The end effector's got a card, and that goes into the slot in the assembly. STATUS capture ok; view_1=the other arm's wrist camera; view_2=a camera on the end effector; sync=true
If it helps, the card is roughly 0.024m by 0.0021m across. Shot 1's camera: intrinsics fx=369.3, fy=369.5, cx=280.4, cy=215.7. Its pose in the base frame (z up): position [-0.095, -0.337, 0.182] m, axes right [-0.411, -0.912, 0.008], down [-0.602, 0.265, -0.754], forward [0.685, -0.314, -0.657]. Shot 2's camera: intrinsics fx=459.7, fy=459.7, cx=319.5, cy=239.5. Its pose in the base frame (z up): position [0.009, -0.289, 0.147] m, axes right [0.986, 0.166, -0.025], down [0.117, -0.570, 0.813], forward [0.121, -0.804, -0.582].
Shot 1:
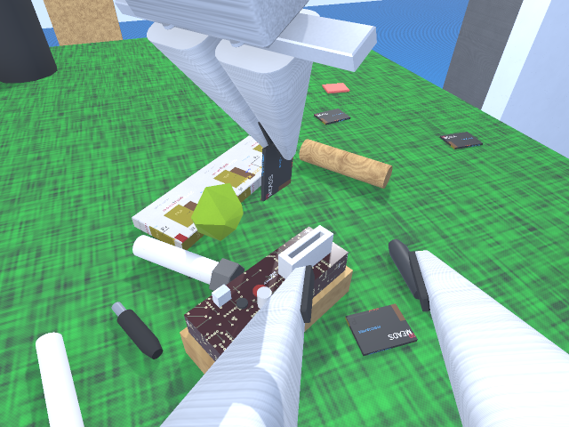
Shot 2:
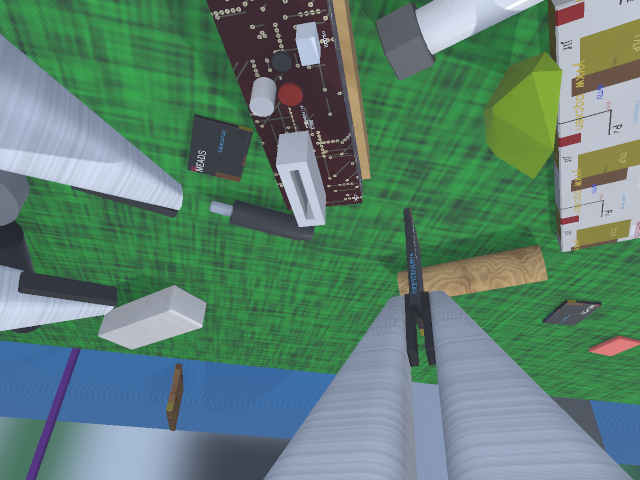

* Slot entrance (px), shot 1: [306, 244]
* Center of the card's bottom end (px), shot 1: [276, 191]
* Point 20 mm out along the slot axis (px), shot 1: [309, 214]
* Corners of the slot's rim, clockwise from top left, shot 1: [287, 255], [320, 231], [324, 233], [291, 258]
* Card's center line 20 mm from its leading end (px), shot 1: [278, 160]
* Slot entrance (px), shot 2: [302, 197]
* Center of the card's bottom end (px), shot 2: [412, 229]
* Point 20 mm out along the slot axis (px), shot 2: [299, 247]
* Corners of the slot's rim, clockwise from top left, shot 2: [289, 171], [298, 170], [314, 219], [306, 220]
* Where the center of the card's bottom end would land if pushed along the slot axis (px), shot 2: [409, 209]
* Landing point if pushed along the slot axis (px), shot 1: [276, 203]
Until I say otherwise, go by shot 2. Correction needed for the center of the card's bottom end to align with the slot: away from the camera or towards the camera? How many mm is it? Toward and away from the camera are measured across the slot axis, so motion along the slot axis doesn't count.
Towards, 8.0 mm
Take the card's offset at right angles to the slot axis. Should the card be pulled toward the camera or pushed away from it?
pulled
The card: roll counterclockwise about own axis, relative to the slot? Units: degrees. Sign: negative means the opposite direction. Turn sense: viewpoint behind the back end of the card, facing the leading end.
6
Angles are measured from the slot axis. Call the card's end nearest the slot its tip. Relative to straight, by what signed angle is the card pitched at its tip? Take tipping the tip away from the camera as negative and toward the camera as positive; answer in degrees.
+3°
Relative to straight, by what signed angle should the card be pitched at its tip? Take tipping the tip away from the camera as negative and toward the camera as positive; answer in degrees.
-3°
